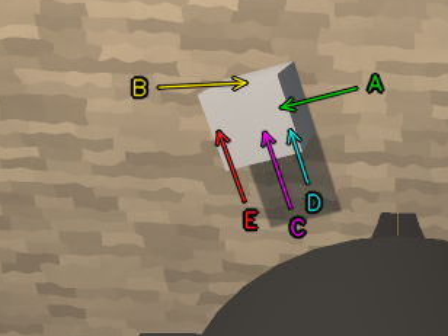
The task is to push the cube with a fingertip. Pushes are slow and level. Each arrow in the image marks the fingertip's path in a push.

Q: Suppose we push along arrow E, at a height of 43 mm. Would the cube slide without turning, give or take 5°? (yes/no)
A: no
